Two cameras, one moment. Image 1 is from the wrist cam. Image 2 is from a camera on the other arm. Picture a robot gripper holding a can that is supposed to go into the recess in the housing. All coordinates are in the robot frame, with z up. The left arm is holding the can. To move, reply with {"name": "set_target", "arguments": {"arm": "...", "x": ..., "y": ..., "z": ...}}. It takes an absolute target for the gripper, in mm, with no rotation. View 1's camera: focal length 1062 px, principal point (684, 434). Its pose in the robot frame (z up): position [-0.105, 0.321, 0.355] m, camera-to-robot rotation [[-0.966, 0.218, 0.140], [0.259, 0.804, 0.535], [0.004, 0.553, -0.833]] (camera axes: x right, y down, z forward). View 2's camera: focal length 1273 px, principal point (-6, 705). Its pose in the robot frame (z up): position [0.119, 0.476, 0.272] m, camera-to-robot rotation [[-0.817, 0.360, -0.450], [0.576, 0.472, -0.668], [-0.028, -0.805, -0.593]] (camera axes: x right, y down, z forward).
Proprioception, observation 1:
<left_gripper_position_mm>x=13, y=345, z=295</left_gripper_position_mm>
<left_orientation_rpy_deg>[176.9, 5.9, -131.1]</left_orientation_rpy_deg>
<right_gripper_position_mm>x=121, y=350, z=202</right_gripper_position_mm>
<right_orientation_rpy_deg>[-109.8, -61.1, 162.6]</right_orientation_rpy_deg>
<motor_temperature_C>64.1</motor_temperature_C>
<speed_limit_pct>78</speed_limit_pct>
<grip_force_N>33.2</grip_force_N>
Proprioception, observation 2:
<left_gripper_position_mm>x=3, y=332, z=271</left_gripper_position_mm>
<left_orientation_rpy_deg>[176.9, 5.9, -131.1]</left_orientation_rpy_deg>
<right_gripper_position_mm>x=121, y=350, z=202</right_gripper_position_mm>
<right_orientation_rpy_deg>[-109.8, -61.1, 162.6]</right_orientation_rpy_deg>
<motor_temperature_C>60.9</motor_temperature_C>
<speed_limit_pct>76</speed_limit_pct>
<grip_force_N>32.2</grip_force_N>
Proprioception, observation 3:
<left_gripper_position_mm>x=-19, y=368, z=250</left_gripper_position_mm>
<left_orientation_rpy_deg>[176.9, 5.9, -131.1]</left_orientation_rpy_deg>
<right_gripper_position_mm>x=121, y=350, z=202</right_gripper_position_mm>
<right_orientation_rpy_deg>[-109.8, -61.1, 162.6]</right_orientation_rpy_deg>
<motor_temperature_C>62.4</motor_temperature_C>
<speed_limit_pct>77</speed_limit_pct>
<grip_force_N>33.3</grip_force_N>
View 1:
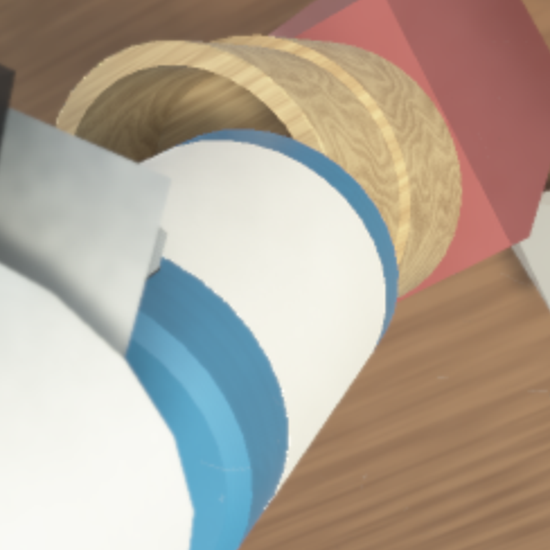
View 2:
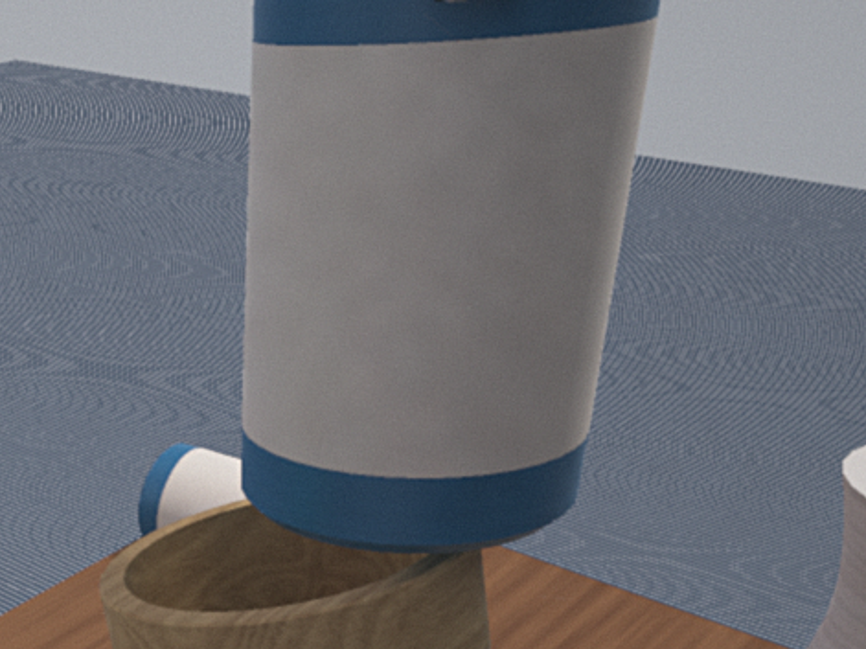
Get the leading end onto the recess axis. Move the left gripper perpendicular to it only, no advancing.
{"name": "set_target", "arguments": {"arm": "left", "x": -6, "y": 357, "z": 246}}
